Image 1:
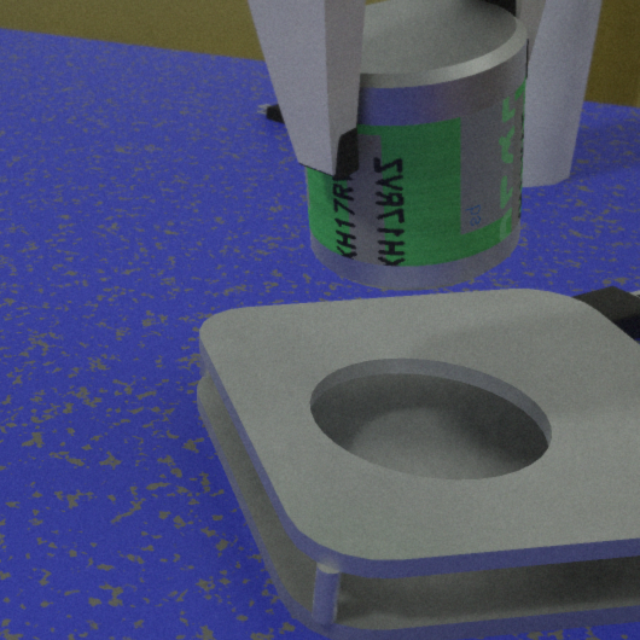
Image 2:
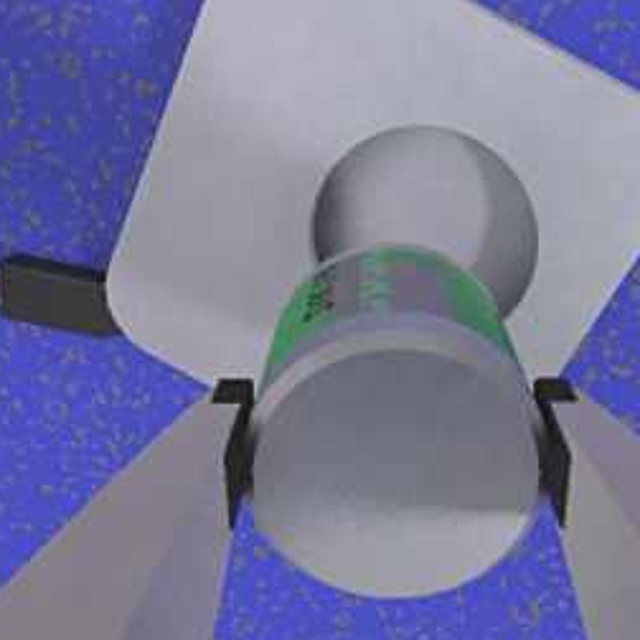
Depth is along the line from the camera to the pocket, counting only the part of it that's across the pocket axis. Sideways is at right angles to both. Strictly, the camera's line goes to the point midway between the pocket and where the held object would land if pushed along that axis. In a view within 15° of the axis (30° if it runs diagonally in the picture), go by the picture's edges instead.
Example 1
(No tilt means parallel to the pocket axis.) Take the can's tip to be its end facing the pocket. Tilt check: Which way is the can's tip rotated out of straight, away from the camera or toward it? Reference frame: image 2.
The tip is rotated 5° away from the camera.

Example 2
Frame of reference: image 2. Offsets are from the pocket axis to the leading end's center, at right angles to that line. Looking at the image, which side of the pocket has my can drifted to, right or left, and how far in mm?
Right, 4.9 mm

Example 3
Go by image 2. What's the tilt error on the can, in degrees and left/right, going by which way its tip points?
11° left

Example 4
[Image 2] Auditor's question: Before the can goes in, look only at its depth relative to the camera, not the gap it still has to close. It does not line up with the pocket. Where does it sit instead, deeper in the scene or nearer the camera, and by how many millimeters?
Deeper in the scene, 9.3 mm

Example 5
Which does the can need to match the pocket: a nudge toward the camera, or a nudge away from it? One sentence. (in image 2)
It needs a nudge toward the camera.
